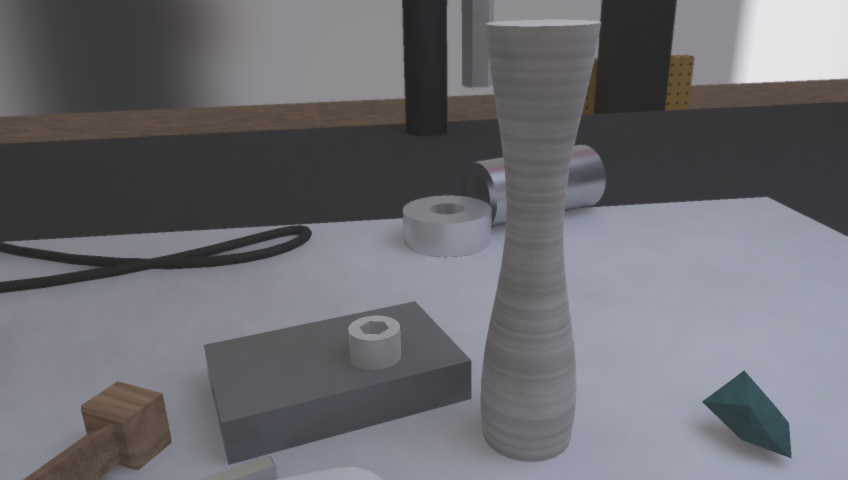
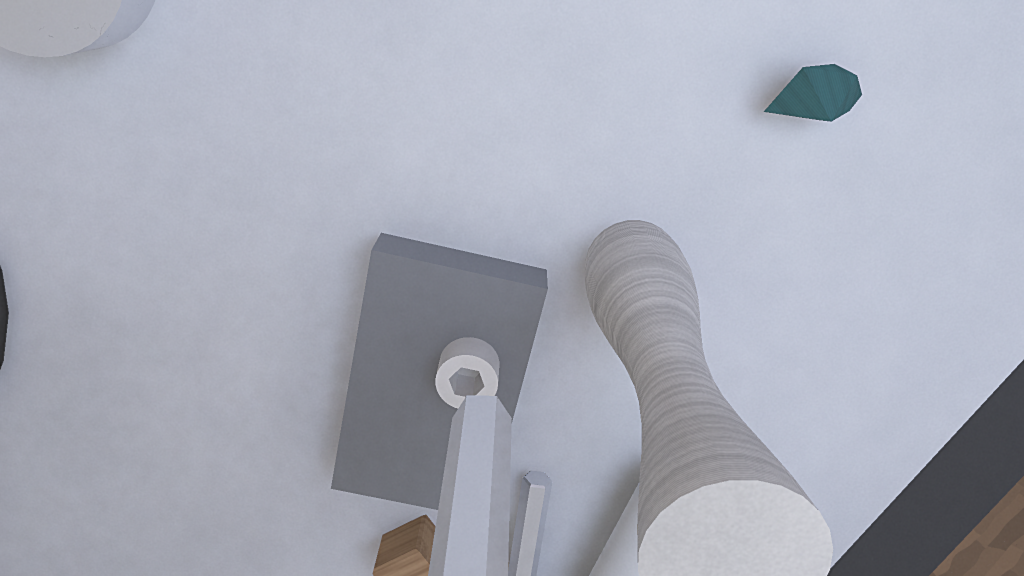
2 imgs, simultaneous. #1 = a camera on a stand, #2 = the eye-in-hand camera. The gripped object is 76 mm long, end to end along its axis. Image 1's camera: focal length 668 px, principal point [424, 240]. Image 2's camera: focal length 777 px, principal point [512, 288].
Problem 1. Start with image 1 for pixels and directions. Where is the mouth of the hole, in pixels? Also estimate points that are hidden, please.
[374, 327]
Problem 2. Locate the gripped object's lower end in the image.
[477, 86]
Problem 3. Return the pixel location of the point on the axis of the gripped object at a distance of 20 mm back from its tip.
[477, 18]
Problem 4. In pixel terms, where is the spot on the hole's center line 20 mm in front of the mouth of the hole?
[371, 272]
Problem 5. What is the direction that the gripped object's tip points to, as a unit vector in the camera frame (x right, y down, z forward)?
[0.03, 0.93, 0.37]
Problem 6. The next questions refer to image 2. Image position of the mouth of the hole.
[466, 382]
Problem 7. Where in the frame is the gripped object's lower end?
[482, 416]
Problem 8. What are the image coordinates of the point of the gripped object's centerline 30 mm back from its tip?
[471, 541]
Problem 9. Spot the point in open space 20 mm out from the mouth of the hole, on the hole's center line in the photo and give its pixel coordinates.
[460, 422]
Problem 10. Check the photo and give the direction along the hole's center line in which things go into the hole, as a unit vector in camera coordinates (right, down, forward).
[0.02, -0.38, 0.92]
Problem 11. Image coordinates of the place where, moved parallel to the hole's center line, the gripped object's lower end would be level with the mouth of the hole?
[498, 257]
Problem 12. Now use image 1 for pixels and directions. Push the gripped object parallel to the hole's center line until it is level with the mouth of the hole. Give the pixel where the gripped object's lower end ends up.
[476, 306]
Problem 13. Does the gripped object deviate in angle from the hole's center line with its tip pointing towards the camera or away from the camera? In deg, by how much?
away, 0.6°
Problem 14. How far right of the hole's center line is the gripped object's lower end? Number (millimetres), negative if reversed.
34.8
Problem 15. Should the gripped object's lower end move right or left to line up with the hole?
left
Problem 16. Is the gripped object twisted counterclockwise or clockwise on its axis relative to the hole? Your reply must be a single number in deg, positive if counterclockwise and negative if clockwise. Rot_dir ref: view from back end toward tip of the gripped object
13.0
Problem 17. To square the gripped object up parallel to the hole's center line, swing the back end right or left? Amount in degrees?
right, 0.2°
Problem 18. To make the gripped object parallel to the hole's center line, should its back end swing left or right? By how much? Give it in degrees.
right, 0.2°
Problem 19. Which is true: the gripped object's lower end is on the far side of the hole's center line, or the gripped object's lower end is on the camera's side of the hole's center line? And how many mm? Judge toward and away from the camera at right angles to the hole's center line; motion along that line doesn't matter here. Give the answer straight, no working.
far side, 13.9 mm
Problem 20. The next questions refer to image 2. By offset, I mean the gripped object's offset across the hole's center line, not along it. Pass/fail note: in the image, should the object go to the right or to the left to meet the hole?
To the left
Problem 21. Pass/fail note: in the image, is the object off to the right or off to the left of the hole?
Off to the right
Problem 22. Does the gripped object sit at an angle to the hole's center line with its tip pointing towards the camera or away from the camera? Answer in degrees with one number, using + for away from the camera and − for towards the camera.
-0.5
